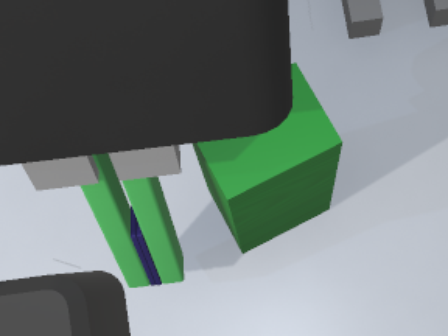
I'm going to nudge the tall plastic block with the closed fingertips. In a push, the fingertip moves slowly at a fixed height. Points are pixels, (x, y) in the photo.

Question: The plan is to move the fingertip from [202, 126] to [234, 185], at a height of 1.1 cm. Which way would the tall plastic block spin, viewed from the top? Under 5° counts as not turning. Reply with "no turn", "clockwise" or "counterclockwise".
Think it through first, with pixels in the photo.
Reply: In the photo, it goes mostly down.
The center of mass is at [266, 169]. Projected to the push's height, it's at [268, 191].
The push's line passes left of the center of mass.
Pushing down, left of the center of mass, turns it counterclockwise.
Answer: counterclockwise
